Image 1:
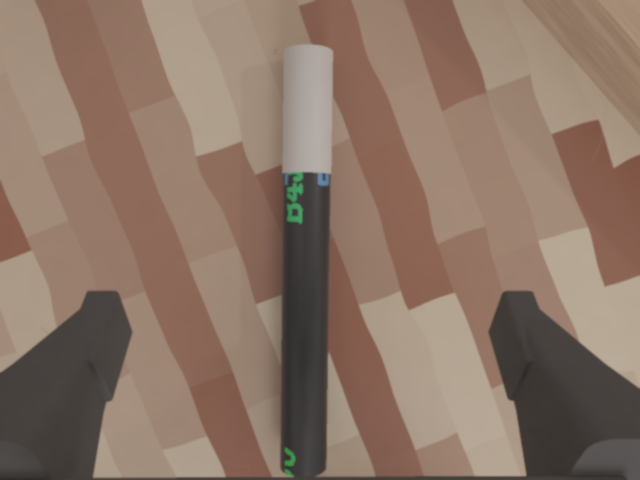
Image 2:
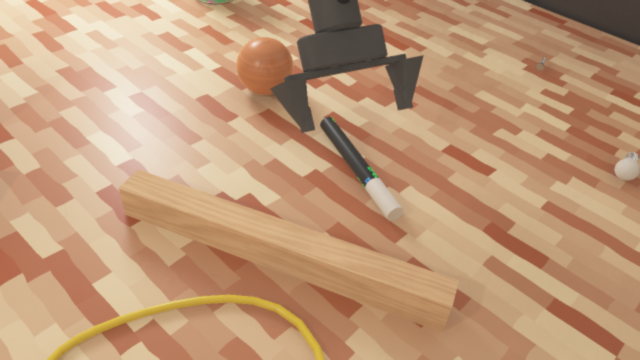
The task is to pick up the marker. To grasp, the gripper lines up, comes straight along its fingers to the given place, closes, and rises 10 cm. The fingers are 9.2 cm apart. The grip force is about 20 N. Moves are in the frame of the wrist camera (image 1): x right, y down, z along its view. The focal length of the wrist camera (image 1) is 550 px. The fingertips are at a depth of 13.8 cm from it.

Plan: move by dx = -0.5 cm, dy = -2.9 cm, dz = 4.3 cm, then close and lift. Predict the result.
It's held firmly, and lifts cleanly.

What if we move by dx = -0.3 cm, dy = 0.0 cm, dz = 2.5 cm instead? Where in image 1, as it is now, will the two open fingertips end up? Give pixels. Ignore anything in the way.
[145, 300] and [456, 300]

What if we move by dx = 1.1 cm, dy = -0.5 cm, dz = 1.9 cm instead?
[190, 286] and [513, 286]

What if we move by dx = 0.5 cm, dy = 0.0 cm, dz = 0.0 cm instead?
[147, 311] and [515, 312]

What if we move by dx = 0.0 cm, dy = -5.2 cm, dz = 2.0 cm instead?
[150, 120] and [472, 122]

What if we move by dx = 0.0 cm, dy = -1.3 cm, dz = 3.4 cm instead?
[164, 254] and [460, 255]
